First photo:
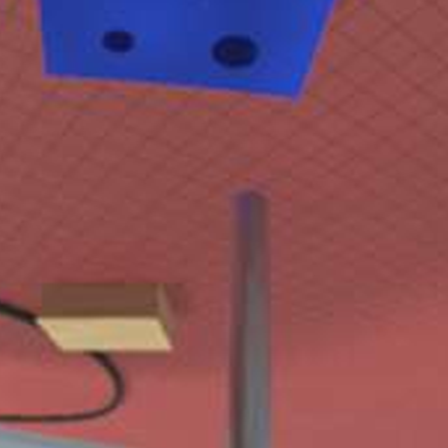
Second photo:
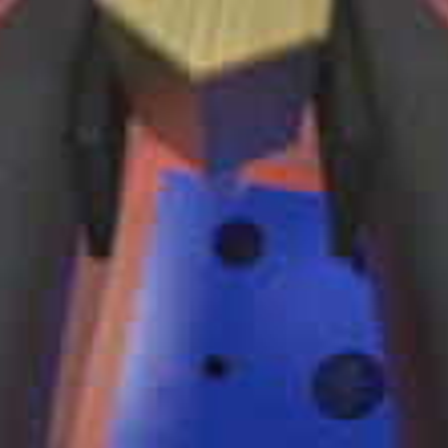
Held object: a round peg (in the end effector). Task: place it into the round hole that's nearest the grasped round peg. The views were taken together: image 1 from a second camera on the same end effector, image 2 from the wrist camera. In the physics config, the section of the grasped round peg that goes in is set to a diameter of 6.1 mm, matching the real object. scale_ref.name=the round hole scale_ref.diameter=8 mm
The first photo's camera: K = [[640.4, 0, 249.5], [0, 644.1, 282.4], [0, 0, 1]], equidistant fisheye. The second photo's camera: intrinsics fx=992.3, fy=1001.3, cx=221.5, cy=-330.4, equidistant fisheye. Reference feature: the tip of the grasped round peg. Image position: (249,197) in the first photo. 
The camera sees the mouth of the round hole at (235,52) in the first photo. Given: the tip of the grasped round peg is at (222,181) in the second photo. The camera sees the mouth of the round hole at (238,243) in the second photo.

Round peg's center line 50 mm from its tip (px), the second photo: (222,57)
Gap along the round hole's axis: 25.5 mm
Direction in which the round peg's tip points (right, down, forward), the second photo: [0.00, 0.66, 0.75]
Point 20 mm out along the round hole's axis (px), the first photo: (233,147)
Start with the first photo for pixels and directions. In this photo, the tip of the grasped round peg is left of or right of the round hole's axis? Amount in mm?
Right, 2.5 mm
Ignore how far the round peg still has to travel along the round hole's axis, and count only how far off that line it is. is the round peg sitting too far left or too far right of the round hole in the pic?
too far right
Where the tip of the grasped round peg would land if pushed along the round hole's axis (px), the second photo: (221,209)
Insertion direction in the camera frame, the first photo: [0.00, -0.91, 0.41]
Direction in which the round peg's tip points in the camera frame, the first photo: [0.00, -0.93, 0.38]
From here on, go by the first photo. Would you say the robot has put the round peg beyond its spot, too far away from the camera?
Yes
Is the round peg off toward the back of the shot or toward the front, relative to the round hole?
Toward the back
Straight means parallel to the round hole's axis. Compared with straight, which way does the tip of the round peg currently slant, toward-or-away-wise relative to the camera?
Toward the camera
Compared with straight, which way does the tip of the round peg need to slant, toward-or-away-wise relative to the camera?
Away from the camera
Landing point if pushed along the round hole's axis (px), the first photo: (250,74)
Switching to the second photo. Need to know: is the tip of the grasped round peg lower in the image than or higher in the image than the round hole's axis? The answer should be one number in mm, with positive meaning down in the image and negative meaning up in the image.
-5.5
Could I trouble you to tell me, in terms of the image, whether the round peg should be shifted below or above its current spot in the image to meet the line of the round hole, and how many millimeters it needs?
Below, 5.5 mm
